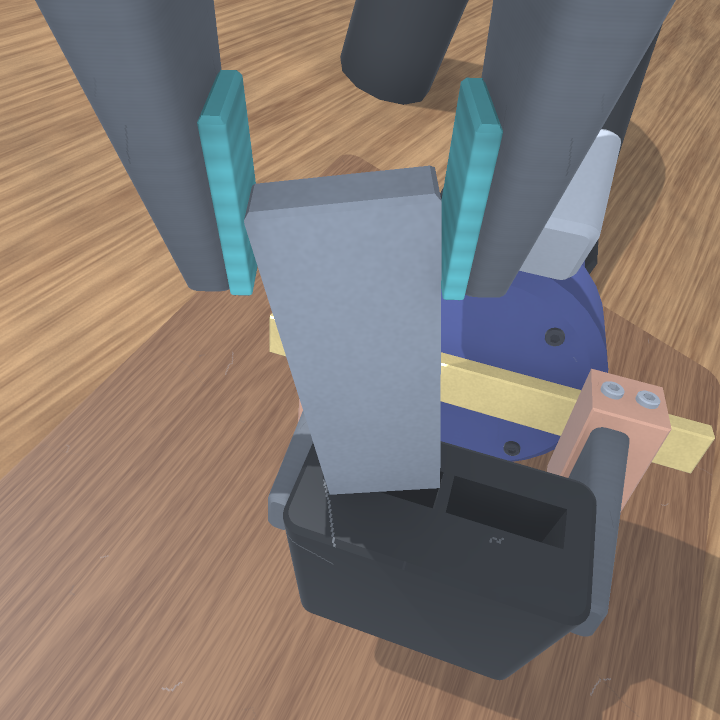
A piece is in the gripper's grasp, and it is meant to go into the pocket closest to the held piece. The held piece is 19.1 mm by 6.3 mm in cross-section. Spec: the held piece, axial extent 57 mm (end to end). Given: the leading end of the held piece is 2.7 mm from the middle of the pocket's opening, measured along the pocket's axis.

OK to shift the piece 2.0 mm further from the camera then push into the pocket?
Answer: No. Tilt the piece's rear end 8° to the right, pivoting on its tip. Twist it 19° clockwise, as seen from its rear end. Then make that move, and slide it straight in.
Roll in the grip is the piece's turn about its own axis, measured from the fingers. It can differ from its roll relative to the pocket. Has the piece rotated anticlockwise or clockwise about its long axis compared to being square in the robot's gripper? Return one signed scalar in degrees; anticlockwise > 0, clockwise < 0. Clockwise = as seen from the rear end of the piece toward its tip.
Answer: 0
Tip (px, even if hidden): [384, 476]
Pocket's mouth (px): [385, 473]
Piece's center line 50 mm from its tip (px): [349, 248]
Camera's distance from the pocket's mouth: 10.2 cm
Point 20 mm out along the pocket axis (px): [392, 413]
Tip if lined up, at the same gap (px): [385, 466]
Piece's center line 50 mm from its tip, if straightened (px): [411, 259]
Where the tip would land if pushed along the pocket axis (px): [383, 483]
